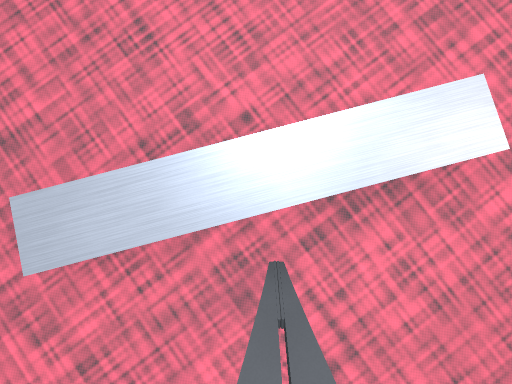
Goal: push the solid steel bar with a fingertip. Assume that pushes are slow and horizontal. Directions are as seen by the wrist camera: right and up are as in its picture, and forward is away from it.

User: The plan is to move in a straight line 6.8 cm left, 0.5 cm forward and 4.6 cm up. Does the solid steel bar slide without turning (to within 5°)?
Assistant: No.

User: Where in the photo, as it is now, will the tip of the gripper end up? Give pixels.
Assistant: [159, 184]

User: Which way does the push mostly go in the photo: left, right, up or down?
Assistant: left

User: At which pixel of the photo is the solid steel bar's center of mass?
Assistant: [257, 176]

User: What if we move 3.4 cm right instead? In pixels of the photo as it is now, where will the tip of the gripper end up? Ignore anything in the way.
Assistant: [335, 265]

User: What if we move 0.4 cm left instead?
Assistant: [269, 265]
